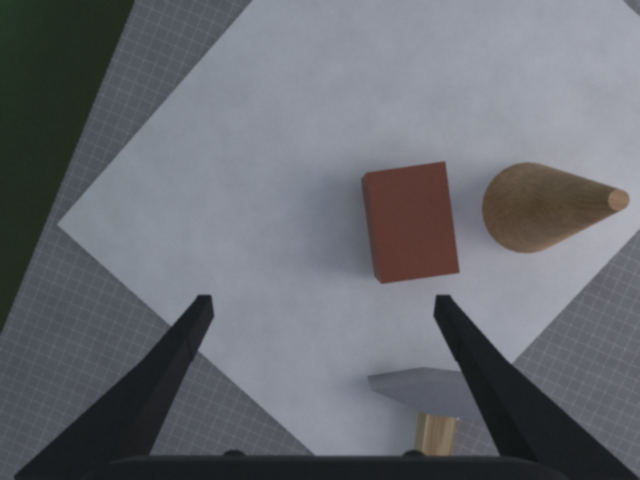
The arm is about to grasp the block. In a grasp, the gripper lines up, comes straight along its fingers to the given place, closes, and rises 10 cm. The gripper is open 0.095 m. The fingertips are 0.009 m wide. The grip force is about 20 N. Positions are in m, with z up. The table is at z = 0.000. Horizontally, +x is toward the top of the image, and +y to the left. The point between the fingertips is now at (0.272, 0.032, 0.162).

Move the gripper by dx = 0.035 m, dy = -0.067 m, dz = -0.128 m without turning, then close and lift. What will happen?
It's held firmly, and lifts cleanly.

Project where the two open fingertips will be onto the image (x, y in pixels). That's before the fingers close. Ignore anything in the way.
(347, 225) and (470, 224)

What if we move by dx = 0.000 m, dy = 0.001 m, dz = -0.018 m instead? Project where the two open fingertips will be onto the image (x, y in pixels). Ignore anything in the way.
(223, 297) and (420, 297)

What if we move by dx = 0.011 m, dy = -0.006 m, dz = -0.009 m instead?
(232, 276) and (440, 276)

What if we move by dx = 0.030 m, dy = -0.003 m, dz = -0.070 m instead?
(251, 233) and (404, 232)

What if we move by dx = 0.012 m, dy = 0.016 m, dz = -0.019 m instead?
(191, 272) and (388, 272)

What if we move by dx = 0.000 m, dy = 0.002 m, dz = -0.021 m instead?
(221, 296) and (415, 296)

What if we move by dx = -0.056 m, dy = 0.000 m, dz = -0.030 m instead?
(232, 399) and (415, 399)

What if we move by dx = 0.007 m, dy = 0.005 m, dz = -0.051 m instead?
(232, 274) and (398, 273)

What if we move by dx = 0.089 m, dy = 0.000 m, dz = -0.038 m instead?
(233, 123) and (414, 122)
